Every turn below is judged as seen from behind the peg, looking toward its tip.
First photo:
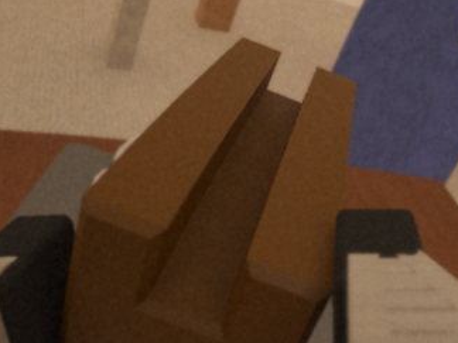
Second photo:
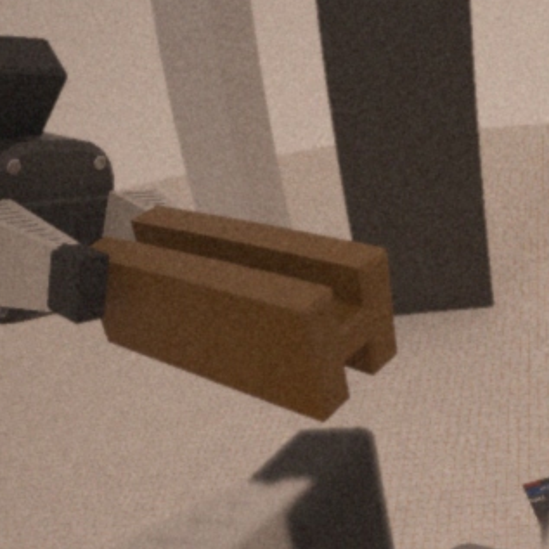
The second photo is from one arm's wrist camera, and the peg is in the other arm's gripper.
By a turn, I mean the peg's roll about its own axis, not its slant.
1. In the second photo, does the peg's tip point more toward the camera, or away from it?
Toward
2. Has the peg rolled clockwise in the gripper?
Yes
